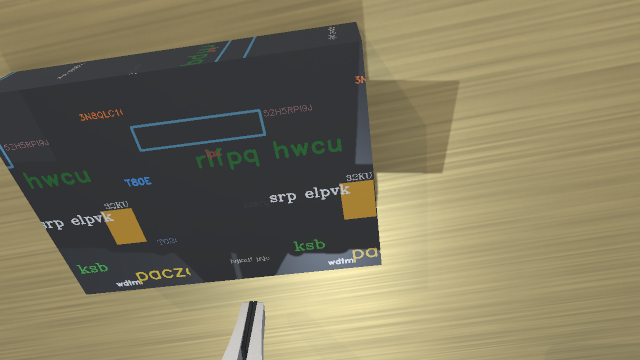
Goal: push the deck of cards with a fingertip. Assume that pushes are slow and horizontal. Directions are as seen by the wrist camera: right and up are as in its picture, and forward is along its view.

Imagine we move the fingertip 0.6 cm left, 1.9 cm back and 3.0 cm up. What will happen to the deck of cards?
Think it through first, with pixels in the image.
The push goes from (254, 307) to (224, 221).
In the image, it goes mostly up.
The center of mass is at (206, 173). Projected to the push's height, it's at (204, 177).
The push's line passes through the center of mass.
Pushing up, through the center of mass, slides it with almost no turn.
Answer: It slides along with almost no turn.
